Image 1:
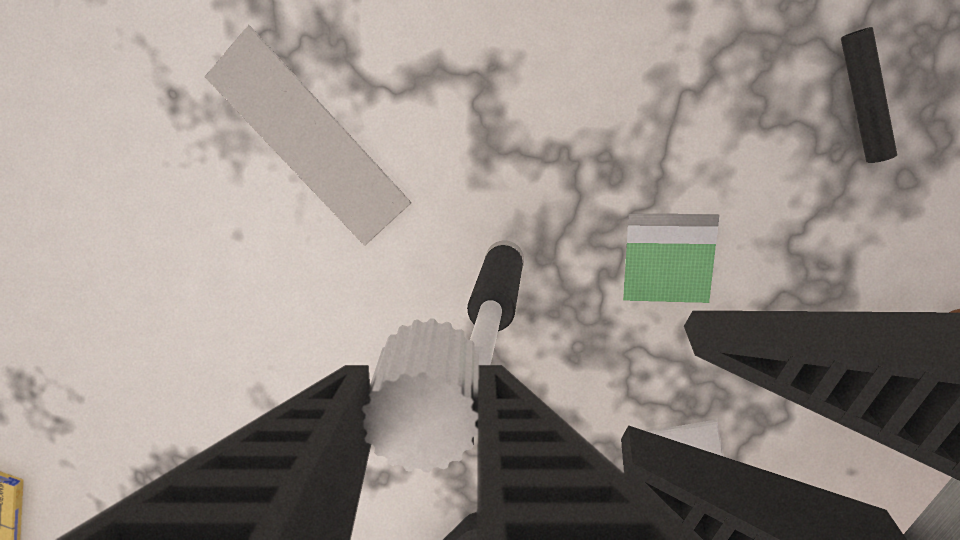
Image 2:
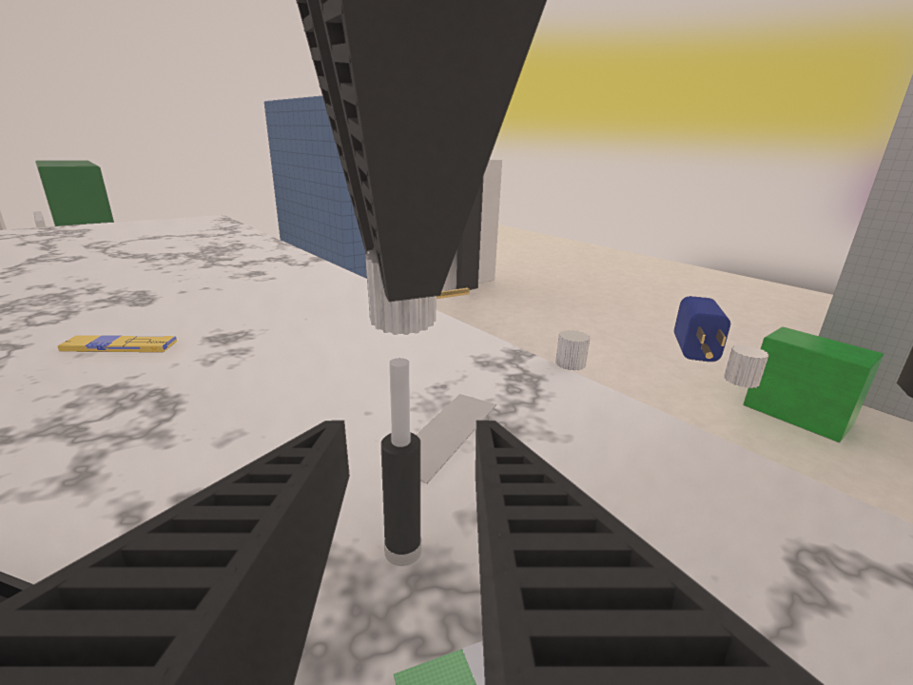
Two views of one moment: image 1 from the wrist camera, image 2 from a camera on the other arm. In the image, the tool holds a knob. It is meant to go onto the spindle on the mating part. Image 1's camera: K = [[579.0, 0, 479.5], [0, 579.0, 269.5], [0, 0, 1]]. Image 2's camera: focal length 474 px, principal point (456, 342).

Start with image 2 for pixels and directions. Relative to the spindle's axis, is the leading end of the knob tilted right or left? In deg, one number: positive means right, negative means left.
1

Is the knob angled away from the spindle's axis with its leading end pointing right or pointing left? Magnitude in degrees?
Right, 1°

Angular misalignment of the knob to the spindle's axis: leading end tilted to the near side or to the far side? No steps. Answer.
Far side

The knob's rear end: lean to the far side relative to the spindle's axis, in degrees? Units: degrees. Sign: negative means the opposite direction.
-7

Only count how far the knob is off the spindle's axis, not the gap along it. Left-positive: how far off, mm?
-1.5 mm

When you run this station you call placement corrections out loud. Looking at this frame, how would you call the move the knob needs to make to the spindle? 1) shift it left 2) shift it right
1

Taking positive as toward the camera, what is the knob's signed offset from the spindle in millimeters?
-9.5 mm

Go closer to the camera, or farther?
Closer.
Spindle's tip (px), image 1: (478, 358)
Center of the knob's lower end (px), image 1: (429, 363)
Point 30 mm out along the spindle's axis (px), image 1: (457, 434)
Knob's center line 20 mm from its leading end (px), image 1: (420, 419)
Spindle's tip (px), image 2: (399, 362)
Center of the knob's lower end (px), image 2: (403, 318)
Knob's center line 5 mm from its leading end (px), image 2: (402, 304)
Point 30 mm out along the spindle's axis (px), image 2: (397, 266)
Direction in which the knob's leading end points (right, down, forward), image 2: [-0.03, 0.86, 0.51]
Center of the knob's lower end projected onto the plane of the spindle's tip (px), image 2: (403, 349)
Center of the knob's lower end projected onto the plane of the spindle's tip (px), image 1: (439, 341)

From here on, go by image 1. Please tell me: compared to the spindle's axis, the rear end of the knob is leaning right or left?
Right
